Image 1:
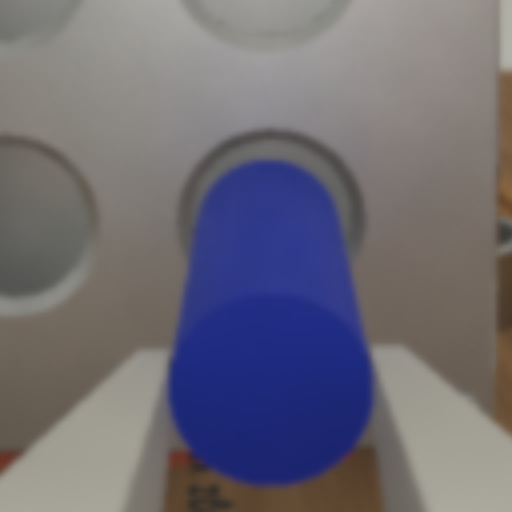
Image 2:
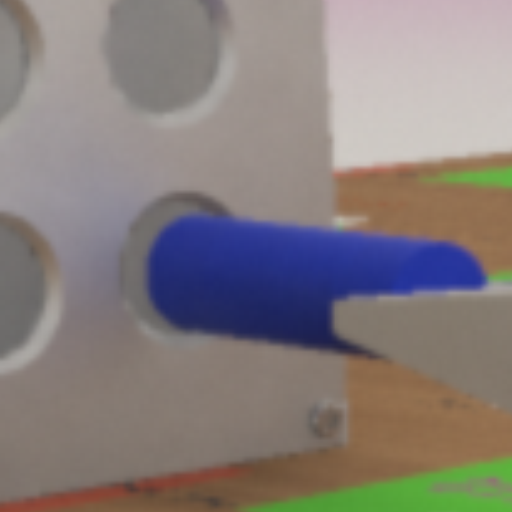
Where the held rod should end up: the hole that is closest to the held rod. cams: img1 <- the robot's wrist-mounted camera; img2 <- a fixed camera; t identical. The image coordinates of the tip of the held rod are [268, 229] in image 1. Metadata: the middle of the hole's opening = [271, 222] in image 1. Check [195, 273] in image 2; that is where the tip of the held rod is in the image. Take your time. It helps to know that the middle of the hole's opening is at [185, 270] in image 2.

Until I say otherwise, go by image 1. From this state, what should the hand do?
It's lined up and straight, so push it straight in.
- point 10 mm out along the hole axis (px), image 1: [271, 240]
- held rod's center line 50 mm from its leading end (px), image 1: [270, 348]
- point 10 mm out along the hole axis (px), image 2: [222, 275]
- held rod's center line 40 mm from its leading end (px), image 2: [348, 293]
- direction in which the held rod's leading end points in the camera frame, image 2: [-0.76, -0.16, 0.64]
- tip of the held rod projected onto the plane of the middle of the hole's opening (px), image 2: [183, 271]
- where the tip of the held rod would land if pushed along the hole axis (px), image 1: [267, 223]
